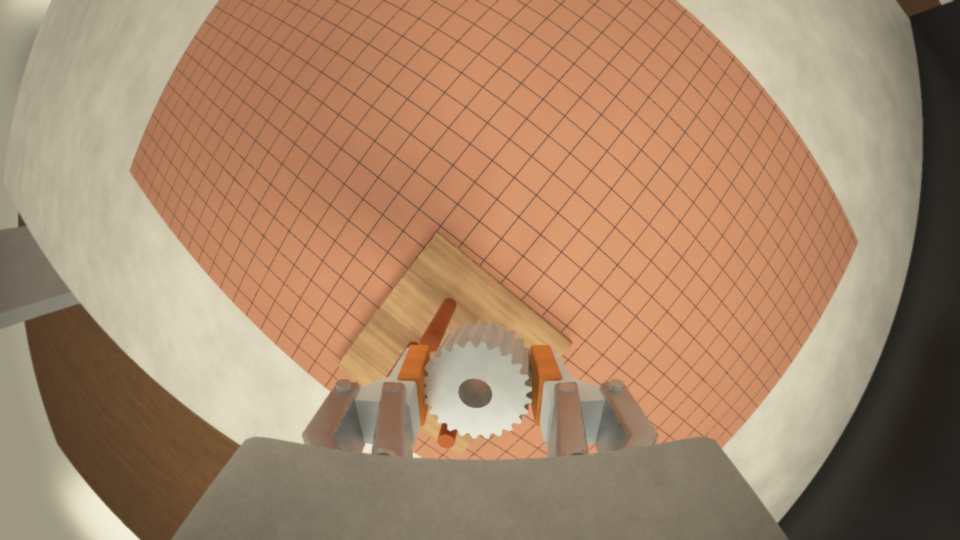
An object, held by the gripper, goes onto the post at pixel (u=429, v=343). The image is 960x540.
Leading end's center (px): (484, 365)
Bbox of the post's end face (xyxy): [419, 333, 439, 352]
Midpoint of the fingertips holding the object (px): (479, 369)
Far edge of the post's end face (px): (427, 351)
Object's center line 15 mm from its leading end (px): (478, 383)
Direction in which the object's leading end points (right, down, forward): [0.15, -0.16, 0.98]
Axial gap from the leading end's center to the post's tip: 22.1 mm
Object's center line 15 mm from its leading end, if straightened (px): (482, 383)
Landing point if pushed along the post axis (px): (486, 343)
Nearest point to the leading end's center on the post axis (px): (419, 363)
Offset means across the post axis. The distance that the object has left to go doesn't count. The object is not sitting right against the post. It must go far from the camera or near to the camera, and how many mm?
Far from the camera, by 7.6 mm.
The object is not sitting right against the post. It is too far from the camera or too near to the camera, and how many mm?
Too near to the camera, by 7.6 mm.
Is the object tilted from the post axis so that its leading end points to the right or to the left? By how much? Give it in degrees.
5° right
